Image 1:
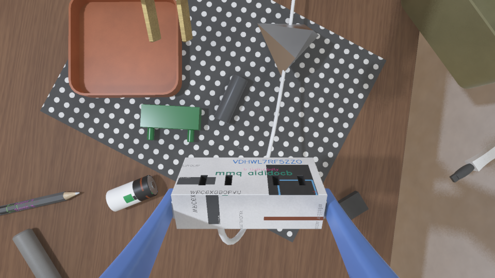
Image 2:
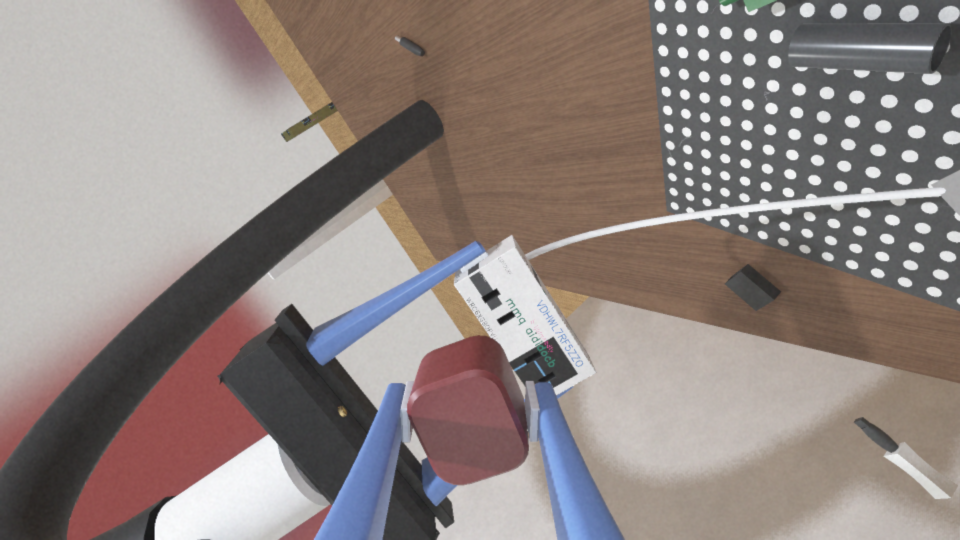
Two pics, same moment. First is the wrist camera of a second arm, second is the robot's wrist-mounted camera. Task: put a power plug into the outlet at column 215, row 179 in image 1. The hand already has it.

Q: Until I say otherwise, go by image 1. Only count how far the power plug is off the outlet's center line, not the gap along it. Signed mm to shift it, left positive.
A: -13 mm

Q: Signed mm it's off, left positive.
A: 13 mm

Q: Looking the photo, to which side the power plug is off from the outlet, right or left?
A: Left

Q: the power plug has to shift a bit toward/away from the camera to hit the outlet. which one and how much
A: away, 2 mm

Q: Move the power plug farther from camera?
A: Yes

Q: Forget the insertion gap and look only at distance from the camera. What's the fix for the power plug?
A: Move it away from the camera.
